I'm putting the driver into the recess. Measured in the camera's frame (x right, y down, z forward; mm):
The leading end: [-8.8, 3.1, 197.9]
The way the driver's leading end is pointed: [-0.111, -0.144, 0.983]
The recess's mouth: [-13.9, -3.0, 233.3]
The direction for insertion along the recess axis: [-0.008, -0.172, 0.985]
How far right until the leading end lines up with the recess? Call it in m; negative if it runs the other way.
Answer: -0.005
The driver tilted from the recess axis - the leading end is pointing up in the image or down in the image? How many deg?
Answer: 1.6° down
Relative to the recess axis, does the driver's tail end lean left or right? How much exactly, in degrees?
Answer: 5.9° right
